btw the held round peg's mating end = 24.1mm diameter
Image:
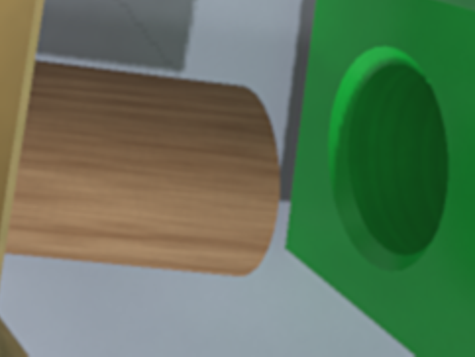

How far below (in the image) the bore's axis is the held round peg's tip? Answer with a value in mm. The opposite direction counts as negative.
5.0
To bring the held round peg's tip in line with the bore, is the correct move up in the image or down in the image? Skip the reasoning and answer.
up
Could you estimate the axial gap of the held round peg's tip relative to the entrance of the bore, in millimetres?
18.3
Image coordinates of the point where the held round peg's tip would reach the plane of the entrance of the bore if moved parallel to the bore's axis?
(363, 192)
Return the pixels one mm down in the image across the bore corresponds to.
7.9
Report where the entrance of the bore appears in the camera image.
(383, 155)
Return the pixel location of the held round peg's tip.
(237, 178)
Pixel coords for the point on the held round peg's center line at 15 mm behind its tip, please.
(130, 166)
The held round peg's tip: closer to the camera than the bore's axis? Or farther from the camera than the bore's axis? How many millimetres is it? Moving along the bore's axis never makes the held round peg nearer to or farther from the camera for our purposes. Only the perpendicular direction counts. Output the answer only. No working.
4.9 mm farther
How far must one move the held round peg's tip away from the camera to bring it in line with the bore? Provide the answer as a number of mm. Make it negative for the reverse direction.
-4.9
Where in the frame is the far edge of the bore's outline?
(335, 151)
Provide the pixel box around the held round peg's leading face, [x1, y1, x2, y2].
[199, 85, 279, 276]
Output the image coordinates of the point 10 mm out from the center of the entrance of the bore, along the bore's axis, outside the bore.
(313, 147)
